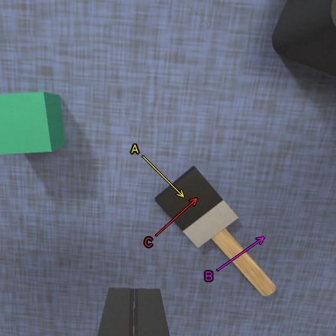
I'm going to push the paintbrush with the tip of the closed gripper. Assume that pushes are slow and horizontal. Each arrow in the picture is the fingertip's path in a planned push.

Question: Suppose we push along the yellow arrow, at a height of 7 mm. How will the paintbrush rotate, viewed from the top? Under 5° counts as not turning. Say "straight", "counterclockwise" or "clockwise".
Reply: straight
